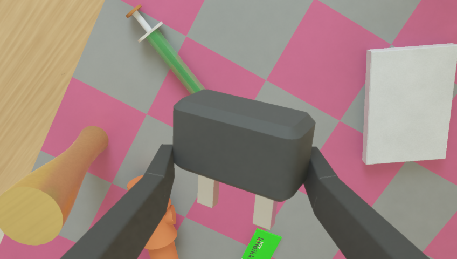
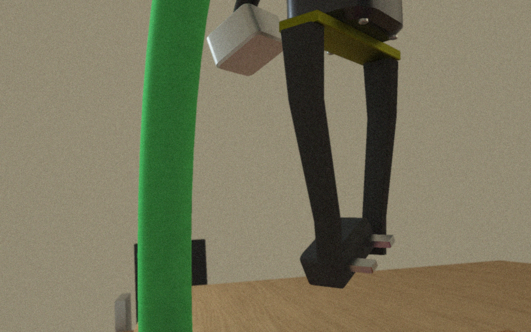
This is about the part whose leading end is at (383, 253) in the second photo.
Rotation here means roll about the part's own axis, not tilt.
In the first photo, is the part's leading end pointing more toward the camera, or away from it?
away
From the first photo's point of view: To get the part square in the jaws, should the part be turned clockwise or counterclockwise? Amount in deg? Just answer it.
counterclockwise, 29 degrees
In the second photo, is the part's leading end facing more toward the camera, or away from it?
toward
